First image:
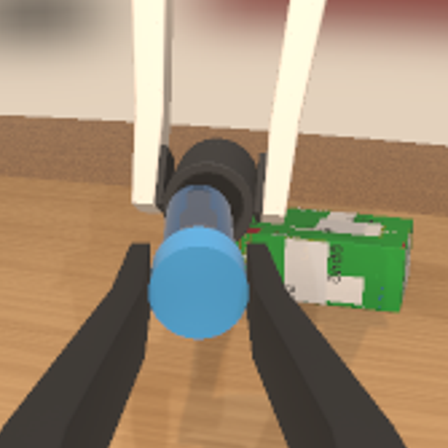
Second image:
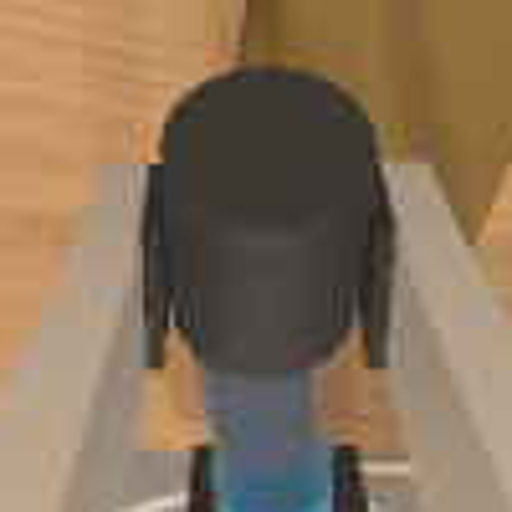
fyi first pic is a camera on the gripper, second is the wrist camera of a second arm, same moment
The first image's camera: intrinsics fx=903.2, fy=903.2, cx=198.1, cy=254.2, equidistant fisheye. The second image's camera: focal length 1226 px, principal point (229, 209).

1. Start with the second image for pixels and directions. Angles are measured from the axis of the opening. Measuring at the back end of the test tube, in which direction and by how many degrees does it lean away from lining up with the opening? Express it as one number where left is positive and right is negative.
-6°
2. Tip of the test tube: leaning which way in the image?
Left
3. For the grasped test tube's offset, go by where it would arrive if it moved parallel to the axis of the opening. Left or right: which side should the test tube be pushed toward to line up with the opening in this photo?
right
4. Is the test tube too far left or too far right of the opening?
left
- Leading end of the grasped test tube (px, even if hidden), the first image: (198, 215)
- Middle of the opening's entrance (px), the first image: (208, 207)
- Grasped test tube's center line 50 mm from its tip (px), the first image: (198, 278)
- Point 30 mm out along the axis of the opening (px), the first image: (197, 239)
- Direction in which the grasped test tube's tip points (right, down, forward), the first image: [0.00, -0.33, 0.94]
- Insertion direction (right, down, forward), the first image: [0.10, -0.33, 0.94]
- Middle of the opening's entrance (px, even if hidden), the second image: (263, 300)
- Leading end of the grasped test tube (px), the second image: (249, 331)
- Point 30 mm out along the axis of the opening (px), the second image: (259, 402)
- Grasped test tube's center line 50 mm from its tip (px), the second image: (273, 479)
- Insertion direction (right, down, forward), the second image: [0.00, -0.62, -0.79]
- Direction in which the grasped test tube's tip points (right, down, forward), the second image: [-0.10, -0.62, -0.78]
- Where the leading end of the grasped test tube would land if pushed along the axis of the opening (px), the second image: (249, 299)
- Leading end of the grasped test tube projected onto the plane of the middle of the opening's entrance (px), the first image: (201, 207)
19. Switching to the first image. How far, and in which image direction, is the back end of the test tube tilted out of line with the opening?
5° to the right
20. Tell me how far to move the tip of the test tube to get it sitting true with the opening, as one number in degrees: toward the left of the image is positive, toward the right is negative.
-5°
